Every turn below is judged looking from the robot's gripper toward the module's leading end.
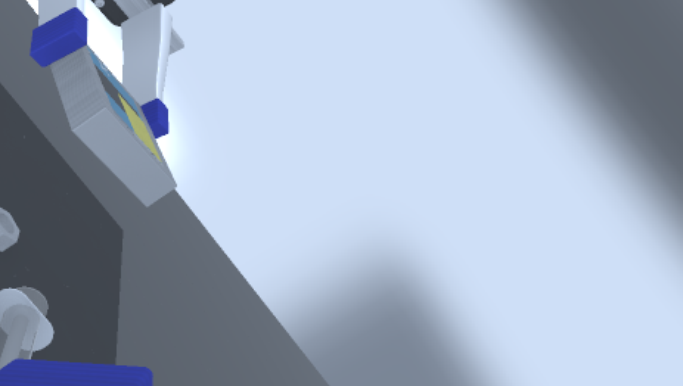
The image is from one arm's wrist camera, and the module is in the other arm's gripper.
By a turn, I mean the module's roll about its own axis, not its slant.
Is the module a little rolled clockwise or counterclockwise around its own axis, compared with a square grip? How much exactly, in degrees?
Counterclockwise, 2°
